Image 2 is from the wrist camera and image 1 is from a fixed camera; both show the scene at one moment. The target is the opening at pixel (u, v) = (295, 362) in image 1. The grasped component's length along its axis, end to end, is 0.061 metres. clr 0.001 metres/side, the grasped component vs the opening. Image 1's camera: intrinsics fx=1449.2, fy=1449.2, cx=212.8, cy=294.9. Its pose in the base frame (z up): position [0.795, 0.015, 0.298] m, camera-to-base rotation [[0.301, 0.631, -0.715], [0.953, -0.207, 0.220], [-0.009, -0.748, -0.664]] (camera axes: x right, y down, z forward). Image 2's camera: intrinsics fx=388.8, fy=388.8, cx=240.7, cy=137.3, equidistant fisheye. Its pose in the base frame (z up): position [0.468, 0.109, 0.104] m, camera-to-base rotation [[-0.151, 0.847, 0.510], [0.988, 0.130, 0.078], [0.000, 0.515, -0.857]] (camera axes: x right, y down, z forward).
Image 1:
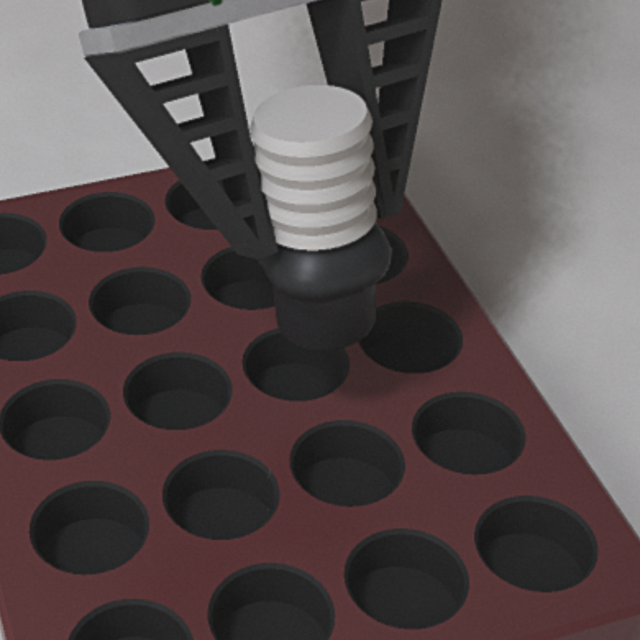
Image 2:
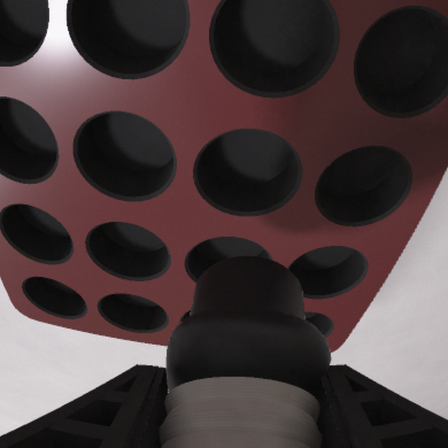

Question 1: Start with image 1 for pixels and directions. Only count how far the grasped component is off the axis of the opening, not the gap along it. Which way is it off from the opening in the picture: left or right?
Right
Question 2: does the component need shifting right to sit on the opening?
no
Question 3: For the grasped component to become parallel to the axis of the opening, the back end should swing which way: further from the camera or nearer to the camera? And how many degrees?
4° nearer
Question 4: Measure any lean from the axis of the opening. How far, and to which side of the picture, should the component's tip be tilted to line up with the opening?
6° to the left
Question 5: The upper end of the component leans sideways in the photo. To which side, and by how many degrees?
Left, 6°
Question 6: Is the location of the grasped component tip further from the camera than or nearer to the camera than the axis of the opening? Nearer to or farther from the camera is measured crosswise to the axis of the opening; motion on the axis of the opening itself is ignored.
Nearer
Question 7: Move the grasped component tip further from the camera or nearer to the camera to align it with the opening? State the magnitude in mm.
12.4 mm further
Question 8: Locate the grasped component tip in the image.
(326, 320)
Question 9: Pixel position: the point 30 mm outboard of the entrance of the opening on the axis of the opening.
(299, 280)
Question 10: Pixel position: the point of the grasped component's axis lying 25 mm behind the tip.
(320, 240)
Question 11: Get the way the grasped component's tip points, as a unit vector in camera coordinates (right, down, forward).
[0.11, 0.80, 0.59]
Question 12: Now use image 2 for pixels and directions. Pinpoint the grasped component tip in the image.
(248, 292)
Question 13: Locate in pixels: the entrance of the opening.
(247, 176)
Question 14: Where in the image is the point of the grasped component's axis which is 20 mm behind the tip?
(245, 361)
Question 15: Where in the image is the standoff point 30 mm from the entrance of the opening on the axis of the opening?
(249, 261)
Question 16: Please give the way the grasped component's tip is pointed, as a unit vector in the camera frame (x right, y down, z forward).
[0.05, -0.41, 0.91]
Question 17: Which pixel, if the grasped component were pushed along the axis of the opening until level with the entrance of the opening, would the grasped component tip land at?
(247, 216)
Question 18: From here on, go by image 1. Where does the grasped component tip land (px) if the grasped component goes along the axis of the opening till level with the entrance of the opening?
(322, 396)
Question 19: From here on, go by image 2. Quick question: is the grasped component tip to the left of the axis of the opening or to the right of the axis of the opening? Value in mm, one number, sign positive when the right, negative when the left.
-0.3
